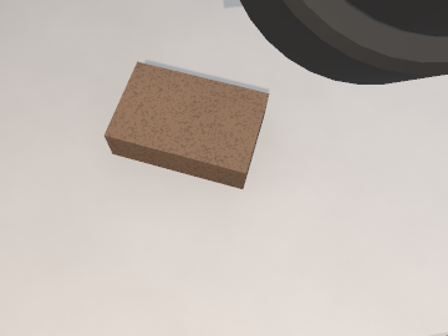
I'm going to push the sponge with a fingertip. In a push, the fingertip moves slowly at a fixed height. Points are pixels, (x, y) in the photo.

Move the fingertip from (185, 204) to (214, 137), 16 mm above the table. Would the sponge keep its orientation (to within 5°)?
No

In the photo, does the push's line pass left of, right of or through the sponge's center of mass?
Right of it

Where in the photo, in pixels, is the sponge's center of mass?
(189, 124)

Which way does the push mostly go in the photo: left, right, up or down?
up
